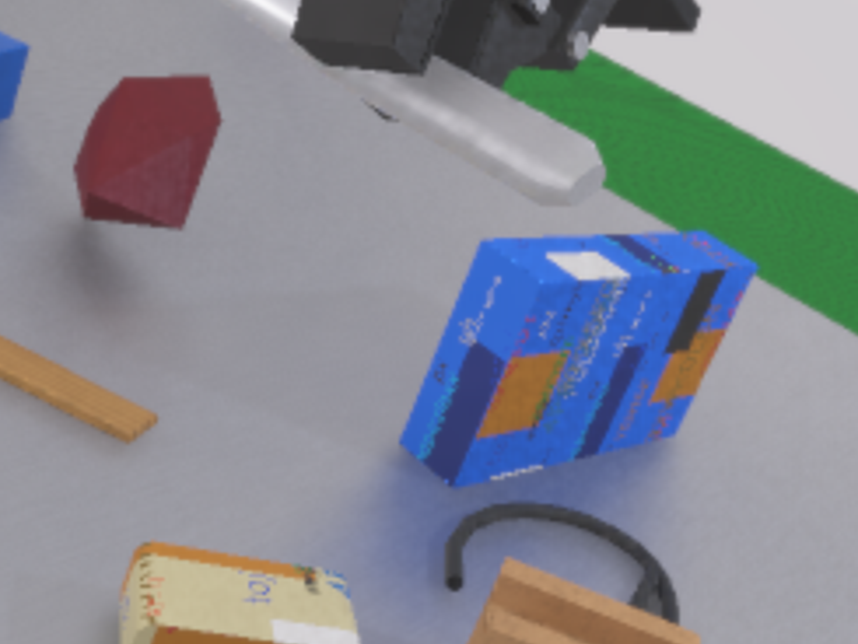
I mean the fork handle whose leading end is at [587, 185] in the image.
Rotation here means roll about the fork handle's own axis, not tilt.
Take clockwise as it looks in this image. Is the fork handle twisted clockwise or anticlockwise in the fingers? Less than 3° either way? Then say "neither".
clockwise

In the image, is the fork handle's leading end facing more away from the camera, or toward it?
toward

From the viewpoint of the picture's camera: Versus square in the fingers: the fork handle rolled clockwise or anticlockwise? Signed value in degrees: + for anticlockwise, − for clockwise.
-27
